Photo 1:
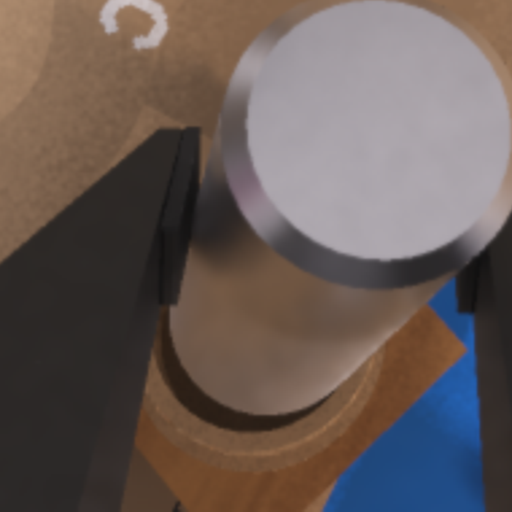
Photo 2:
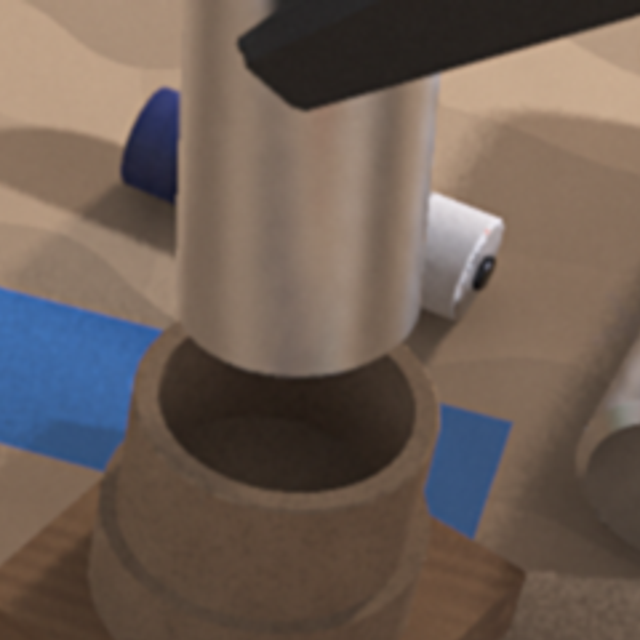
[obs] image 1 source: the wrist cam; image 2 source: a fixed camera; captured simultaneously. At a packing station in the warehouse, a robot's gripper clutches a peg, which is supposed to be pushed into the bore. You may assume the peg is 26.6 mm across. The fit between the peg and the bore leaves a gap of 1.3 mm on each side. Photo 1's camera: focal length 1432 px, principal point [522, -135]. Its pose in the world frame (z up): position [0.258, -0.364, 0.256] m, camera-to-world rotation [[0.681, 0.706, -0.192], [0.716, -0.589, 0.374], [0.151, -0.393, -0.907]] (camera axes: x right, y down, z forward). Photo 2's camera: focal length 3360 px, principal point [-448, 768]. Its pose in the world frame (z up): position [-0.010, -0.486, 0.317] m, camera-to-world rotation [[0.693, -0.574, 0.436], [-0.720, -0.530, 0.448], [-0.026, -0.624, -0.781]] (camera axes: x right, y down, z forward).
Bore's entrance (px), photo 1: [257, 322]
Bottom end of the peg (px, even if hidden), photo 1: [270, 311]
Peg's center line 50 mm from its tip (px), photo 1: [324, 220]
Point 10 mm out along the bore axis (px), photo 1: [256, 314]
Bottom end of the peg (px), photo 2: [296, 314]
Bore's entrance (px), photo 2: [286, 400]
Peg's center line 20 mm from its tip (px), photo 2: [304, 165]
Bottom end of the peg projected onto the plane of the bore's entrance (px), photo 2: [281, 388]
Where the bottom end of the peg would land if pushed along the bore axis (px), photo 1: [271, 320]
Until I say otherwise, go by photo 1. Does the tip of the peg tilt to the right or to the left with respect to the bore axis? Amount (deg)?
Left, 7 deg
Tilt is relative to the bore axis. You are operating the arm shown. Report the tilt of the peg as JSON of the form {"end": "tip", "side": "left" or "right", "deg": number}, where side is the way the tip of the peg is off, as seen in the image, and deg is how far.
{"end": "tip", "side": "left", "deg": 7}
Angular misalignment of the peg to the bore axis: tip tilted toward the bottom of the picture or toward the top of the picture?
Down
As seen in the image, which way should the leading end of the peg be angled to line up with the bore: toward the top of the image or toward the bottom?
top
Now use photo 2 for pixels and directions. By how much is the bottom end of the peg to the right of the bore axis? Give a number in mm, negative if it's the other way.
-1
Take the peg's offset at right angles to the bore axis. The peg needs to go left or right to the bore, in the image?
Right
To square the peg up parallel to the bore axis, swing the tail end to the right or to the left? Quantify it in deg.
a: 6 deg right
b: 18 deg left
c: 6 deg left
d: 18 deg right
a
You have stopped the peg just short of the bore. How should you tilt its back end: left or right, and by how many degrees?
Right, 6°
